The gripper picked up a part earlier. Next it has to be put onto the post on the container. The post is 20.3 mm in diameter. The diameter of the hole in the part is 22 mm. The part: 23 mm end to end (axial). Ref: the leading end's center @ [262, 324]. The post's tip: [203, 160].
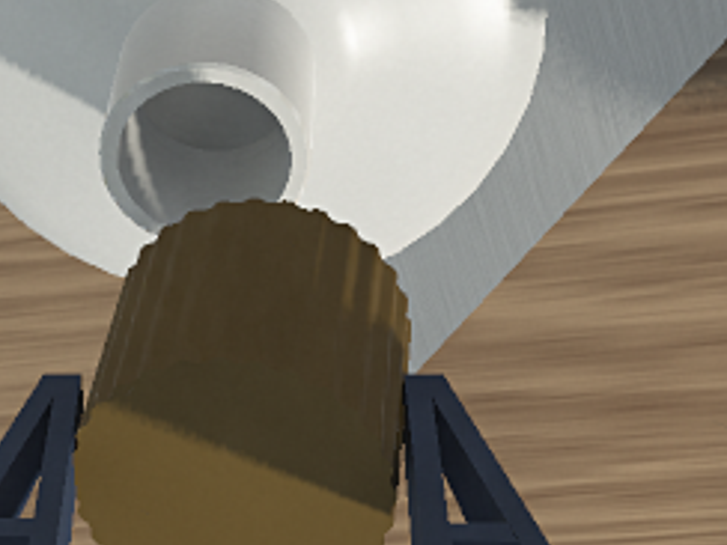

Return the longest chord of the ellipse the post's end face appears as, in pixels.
204
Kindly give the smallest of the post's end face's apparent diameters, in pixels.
177
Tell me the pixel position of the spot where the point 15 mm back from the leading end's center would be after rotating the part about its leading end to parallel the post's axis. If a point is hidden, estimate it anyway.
[253, 429]
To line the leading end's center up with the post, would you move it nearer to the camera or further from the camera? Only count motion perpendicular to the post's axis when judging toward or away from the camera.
Nearer
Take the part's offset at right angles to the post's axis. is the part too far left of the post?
no
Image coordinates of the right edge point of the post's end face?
[305, 171]
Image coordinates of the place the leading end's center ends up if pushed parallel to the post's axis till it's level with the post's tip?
[272, 212]
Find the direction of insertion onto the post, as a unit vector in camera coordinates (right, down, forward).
[0.15, -0.63, 0.76]
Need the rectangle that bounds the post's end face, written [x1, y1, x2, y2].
[103, 68, 306, 247]
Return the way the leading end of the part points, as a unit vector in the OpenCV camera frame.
[0.21, -0.62, 0.76]
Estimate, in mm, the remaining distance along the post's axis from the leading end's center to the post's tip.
19 mm
